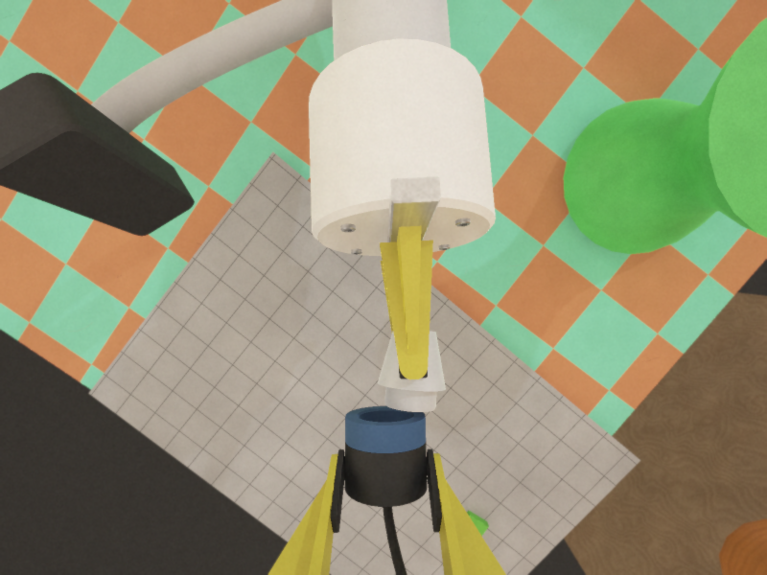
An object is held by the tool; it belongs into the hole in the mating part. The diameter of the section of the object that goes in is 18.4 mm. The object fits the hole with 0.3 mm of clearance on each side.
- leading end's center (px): [410, 406]
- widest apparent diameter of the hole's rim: 53 px
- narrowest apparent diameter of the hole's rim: 13 px
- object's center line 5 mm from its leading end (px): [410, 392]
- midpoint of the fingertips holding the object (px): [410, 373]
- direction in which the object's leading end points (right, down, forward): [-0.08, 0.98, -0.16]
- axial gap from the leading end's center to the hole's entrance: 3 mm
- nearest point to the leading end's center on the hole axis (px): [385, 406]
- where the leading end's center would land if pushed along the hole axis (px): [410, 414]
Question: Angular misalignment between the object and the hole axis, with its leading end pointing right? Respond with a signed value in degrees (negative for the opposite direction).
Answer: -4.7
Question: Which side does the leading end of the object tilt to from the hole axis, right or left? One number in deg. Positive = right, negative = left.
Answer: -4.7
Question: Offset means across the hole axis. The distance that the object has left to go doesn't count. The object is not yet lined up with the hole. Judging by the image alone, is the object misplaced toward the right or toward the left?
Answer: Toward the right
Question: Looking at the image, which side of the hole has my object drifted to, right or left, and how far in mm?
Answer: Right, 9 mm
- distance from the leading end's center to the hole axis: 9 mm
